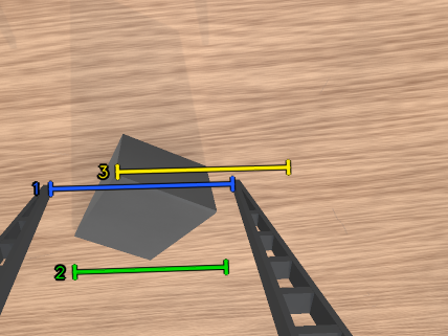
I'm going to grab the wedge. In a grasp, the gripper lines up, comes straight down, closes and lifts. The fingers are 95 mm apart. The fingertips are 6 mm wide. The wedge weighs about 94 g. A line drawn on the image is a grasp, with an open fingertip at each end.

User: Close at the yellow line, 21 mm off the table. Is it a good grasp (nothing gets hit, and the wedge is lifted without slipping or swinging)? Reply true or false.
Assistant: false
